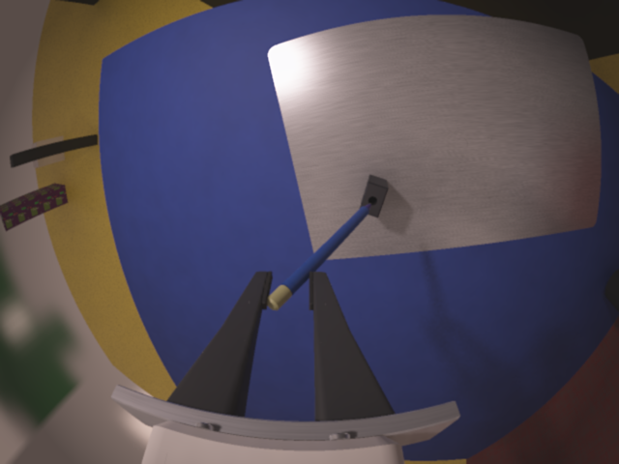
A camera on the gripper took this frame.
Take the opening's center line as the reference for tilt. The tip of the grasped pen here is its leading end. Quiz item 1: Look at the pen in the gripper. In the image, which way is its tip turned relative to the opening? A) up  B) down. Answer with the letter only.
A

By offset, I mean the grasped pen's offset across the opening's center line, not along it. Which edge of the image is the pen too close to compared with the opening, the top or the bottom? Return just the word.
top

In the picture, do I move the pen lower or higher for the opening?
Move it lower in the picture.

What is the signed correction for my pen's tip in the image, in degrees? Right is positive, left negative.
-19°

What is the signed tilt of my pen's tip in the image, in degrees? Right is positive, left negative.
19°
